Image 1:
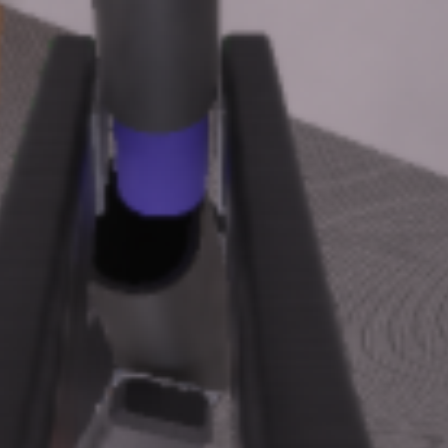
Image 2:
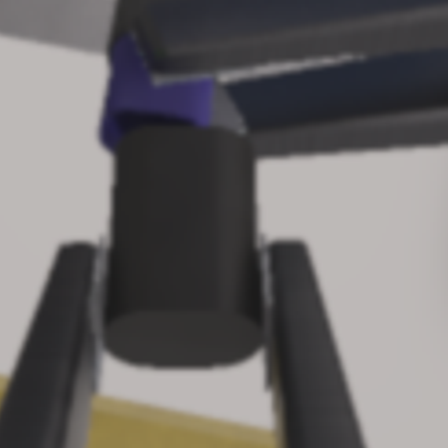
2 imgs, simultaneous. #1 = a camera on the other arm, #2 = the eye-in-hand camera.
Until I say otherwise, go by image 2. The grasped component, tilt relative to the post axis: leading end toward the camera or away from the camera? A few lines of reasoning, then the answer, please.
If it were straight, the grasped component would be seen about 43° from end-on
It's seen about 51° from end-on
Its rear end leans 51 - 43 = 8° away from the camera, so its leading end points toward the camera
Final answer: toward

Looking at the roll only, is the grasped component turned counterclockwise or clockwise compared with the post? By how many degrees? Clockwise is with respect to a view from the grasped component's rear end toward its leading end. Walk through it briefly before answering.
Across its leading end, its midline runs from [113, 156] to [255, 156]
Matched to the post, that would run from [113, 151] to [254, 161]
So it's rolled about 6° counterclockwise
Final answer: counterclockwise, 6°

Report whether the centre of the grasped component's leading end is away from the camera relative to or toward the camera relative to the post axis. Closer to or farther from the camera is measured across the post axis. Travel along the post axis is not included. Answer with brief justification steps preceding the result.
Image 2: leading end at [184, 156], post at [152, 137]
Image 1: leading end at [142, 216], post at [161, 152]
Let g be the gap along the axis, d the offset away from image 2's camera, and s the offset to the right in image 2
s ≈ 5.7 mm
In image 2 it looks 2.4 mm out along the axis: 0.67 g + 0.74 d - 0.02 s = 2.4
In image 1 it looks -3.0 mm across the axis (right is positive): 1.0 d - 0.03 s = -3.0
Solving: g = 6.9 mm, d = -2.8 mm
Final answer: toward

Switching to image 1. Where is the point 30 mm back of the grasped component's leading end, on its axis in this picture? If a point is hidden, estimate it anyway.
[176, 331]

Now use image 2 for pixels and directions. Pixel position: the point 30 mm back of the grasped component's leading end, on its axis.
[183, 317]

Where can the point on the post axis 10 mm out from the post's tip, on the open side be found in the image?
[147, 178]

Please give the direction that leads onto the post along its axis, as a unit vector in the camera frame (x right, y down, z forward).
[0.05, -0.62, 0.78]

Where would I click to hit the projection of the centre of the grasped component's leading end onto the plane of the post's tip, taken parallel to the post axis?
[187, 129]

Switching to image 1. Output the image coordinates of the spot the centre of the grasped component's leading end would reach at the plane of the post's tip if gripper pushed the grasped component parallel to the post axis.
[140, 190]
